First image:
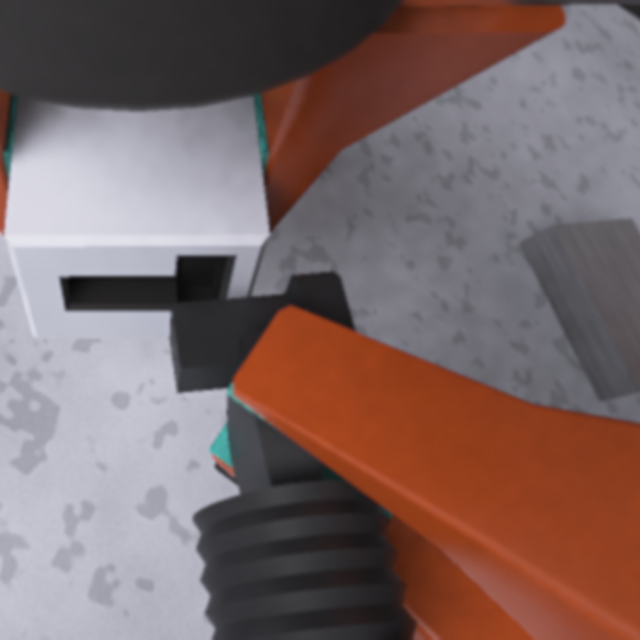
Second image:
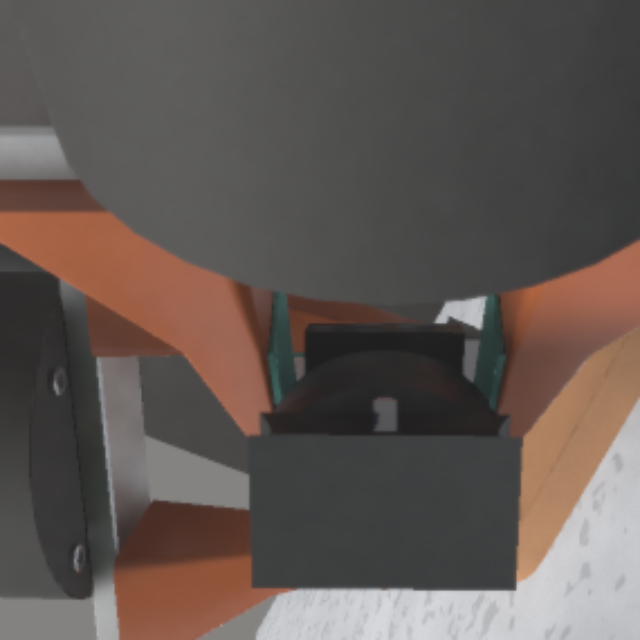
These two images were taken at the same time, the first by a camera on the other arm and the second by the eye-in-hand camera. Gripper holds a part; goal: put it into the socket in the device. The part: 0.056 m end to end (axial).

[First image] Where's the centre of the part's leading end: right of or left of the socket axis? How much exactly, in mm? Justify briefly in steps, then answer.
Tip at (245, 310), socket at (144, 294)
Gap along the axis ≈ 2.6 mm
Pushed straight in, it lands at (244, 295)
Its miss has a component of 99.4 px right
Scale that way ≈ 6.34 px/mm
Offset = 99.4 / 6.34 = 15.7 mm
Final answer: right, 15.7 mm
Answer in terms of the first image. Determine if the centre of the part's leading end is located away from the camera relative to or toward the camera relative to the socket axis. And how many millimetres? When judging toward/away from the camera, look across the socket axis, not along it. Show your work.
The first image: tip at (245, 310), socket at (144, 294)
The second image: tip at (383, 395), socket at (380, 477)
Let g be the gap along the axis, d the offset away from the first image's camera, and s the offset to the right in the first image
s ≈ 15.7 mm
In the first image it looks 2.7 mm out along the axis: 0.9 g + 0.43 d - 0.03 s = 2.7
In the second image it looks 0.4 mm across the axis (right is positive): 1.0 d - 0.09 s = 0.4
Solving: g = 2.7 mm, d = 1.8 mm
Final answer: away, 1.8 mm
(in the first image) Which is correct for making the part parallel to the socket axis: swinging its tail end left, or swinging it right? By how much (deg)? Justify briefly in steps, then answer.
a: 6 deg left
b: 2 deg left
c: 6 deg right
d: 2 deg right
Tip at (245, 310)
30 mm back along its center line: (286, 513)
If it were straight, that would be at (264, 514)
The difference has a component of 21.6 px right
At about 7.49 px/mm, that's 21.6 / 7.49 = 2.9 mm
Its tail end leans asin(2.9 / 30) = 6° that way, so its tip points left
Final answer: a
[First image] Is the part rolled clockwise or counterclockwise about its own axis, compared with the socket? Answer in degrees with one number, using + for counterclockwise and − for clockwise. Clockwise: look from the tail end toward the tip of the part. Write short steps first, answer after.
Across its tip, its midline runs from (173, 317) to (317, 304)
Matched to the socket, that would run from (173, 317) to (317, 304)
So it's rolled about 0°
Final answer: 0
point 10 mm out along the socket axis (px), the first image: (145, 354)
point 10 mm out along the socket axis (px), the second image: (380, 502)
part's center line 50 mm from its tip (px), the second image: (384, 496)
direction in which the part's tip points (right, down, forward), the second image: [0.01, -0.24, 0.97]
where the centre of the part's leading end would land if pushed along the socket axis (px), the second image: (383, 390)
